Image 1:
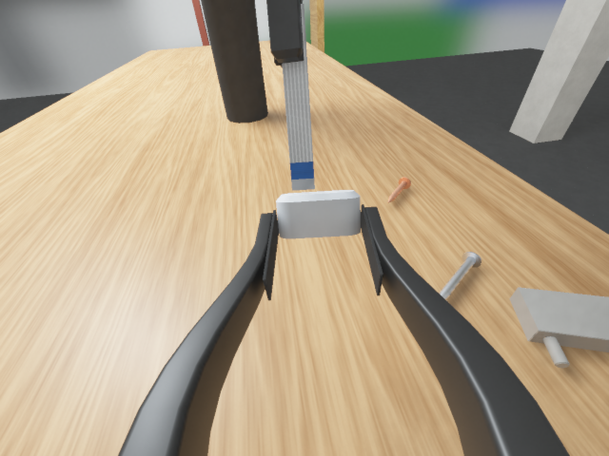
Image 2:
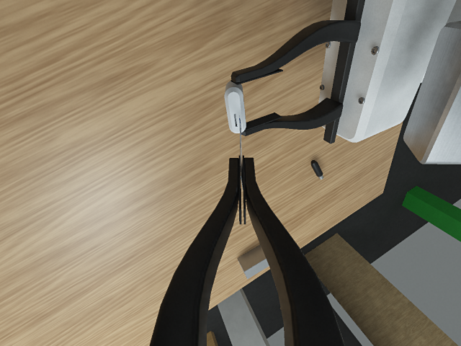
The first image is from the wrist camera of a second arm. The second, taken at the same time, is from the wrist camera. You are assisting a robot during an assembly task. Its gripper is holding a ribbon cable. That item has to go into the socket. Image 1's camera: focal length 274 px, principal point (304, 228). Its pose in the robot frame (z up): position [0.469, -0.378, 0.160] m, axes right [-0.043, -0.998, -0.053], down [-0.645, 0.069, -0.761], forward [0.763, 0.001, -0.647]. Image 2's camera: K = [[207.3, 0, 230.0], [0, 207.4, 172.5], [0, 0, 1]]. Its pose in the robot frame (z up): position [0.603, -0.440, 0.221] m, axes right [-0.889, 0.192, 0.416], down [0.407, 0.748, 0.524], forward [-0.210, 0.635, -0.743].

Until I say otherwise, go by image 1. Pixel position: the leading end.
(303, 189)
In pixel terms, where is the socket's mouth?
(304, 193)
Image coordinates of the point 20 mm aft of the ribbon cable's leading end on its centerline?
(299, 133)
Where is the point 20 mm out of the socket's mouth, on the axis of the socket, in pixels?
(301, 138)
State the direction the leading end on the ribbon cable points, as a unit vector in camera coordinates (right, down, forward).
[0.07, 0.97, 0.24]
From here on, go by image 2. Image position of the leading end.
(240, 121)
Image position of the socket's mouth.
(235, 120)
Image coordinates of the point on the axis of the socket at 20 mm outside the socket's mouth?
(235, 135)
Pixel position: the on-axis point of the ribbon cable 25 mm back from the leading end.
(240, 141)
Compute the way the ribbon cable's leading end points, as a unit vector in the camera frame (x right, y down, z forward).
[0.02, -0.65, 0.76]
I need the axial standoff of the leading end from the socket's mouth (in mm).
1.6
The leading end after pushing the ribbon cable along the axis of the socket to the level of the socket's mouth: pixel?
(240, 120)
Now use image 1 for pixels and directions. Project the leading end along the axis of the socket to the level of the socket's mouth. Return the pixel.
(303, 194)
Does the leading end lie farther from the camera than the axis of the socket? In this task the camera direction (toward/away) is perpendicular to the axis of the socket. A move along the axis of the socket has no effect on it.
no
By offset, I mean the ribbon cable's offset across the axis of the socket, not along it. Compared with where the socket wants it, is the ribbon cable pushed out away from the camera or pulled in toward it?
Pulled in
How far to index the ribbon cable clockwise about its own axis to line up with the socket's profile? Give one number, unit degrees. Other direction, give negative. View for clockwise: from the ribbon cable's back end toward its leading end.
0
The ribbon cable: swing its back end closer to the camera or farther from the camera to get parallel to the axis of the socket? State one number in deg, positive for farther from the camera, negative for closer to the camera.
0
